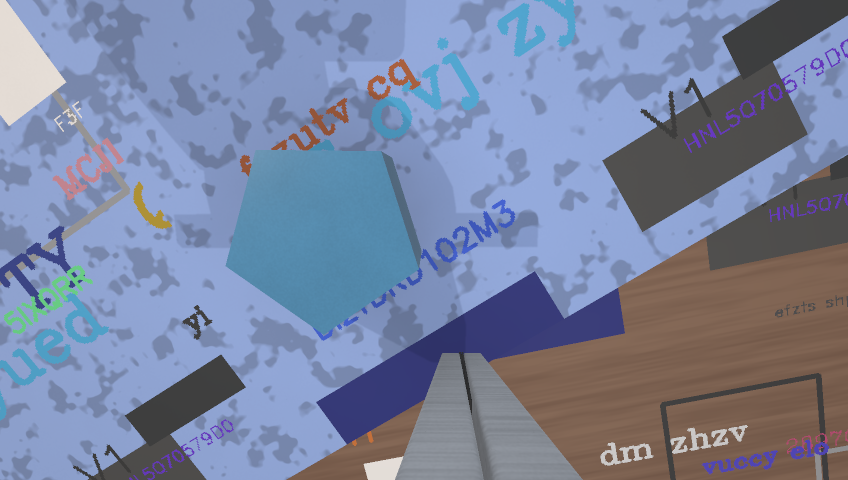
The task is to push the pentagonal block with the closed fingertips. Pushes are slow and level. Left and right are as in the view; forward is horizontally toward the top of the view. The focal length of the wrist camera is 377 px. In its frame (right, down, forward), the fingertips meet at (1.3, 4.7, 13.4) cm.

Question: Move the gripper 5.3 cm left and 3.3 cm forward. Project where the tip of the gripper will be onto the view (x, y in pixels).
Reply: (309, 281)

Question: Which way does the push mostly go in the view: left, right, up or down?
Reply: left

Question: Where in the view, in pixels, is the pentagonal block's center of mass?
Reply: (333, 229)

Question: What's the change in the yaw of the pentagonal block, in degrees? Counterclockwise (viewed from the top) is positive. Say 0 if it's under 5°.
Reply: -39

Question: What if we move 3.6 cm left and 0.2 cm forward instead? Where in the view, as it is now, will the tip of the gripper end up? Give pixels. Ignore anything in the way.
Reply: (360, 365)

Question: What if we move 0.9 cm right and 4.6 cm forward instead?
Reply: (490, 244)

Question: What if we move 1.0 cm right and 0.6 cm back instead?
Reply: (488, 387)

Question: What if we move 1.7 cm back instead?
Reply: (460, 415)
